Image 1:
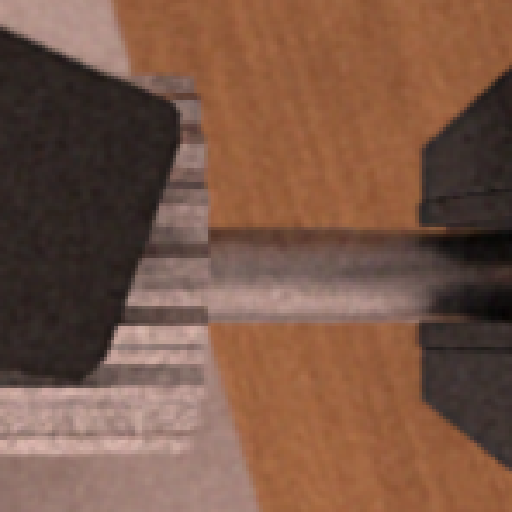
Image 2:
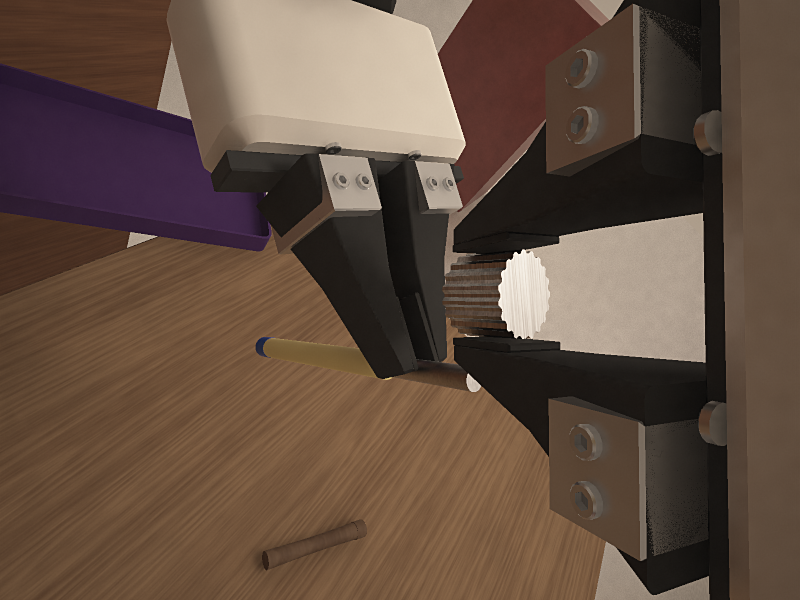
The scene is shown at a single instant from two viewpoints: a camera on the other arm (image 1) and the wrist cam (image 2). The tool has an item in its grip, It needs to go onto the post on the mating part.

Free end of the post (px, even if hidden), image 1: (164, 274)
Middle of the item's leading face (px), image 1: (187, 265)
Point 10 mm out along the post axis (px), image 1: (31, 273)
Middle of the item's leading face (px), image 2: (470, 294)
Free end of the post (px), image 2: (474, 379)
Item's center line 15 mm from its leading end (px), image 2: (514, 295)
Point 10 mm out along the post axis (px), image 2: (503, 383)
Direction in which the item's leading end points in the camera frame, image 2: [-0.66, -0.01, 0.75]
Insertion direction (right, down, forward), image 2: [-0.66, 0.01, 0.75]
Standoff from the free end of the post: 1 mm
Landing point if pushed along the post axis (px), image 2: (466, 295)
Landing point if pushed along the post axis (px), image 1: (207, 265)

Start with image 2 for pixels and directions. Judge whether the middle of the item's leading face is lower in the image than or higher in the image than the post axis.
Higher

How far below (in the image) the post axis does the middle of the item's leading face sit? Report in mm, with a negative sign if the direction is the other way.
-24

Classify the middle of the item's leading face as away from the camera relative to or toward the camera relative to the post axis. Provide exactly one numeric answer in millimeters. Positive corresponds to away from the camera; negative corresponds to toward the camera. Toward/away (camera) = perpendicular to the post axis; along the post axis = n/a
-6

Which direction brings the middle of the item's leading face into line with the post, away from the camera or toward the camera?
Away

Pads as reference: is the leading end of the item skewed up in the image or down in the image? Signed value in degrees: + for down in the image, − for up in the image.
-1

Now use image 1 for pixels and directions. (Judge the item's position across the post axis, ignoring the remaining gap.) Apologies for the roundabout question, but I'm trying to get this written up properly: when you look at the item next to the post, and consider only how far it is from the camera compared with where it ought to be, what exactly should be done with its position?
Move it farther from the camera

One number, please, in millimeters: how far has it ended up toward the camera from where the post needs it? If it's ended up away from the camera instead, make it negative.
+25 mm
